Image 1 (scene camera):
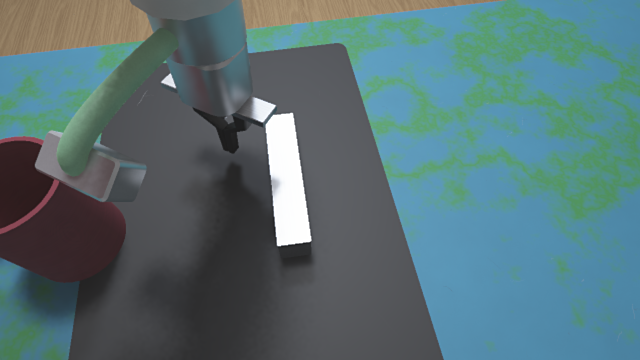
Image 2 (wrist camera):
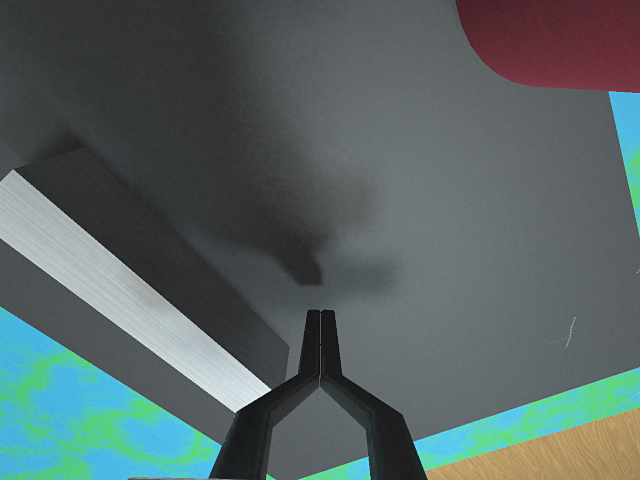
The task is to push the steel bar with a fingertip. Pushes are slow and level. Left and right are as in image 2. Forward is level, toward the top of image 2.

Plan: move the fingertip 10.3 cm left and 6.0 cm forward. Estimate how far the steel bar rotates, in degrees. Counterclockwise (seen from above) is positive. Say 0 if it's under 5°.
15
